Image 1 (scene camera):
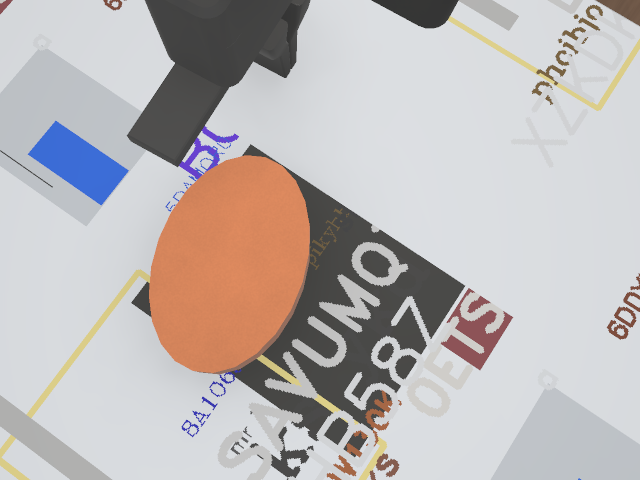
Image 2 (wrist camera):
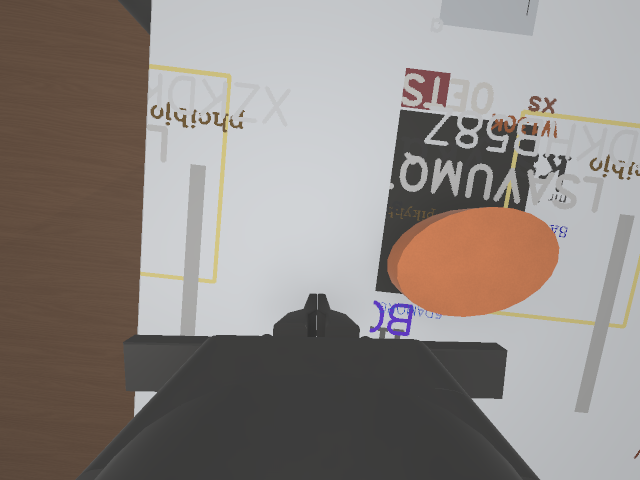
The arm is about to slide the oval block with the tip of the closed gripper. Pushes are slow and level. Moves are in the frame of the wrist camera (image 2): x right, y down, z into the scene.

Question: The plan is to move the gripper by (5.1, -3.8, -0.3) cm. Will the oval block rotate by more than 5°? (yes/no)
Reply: yes

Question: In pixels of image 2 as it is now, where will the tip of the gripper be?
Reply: (411, 246)

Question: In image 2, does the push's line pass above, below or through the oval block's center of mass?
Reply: Above it

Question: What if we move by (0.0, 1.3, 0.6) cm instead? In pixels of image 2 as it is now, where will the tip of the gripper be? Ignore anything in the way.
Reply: (317, 333)

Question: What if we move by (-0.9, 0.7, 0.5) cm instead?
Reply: (302, 322)

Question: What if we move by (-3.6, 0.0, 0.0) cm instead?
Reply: (253, 313)

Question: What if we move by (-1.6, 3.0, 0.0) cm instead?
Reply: (288, 367)
